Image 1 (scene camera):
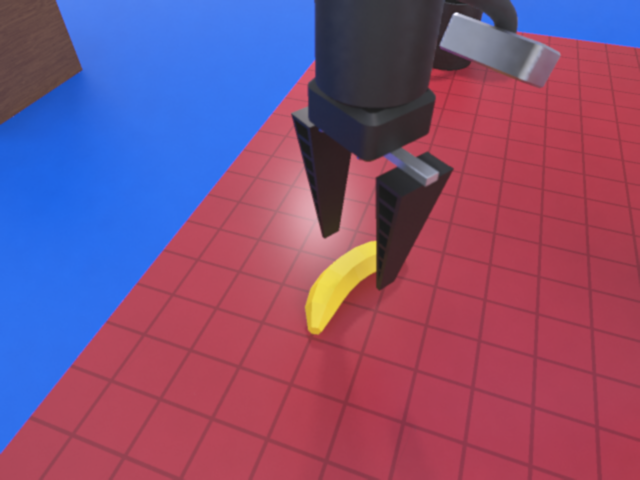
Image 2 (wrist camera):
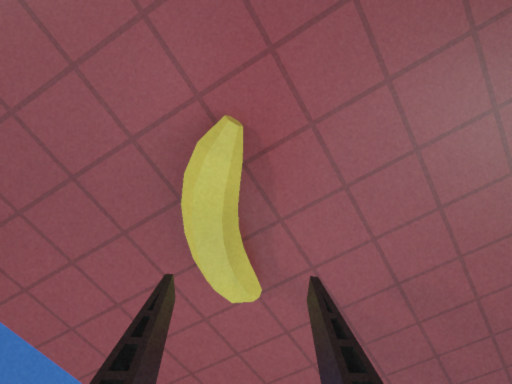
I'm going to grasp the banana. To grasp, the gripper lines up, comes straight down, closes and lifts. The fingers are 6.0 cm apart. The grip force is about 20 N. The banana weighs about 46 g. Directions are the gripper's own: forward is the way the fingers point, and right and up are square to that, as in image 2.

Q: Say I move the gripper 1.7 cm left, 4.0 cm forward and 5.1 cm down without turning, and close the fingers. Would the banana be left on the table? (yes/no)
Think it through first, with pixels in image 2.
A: Open fingertips: (165, 305) and (262, 306)
Their height above the table: 1.0 cm
Way in: clear.
The fingers overlap it by 0.3 cm from their tips.
They meet a corner or a slope.
That's too steep for friction to hold.
Answer: yes
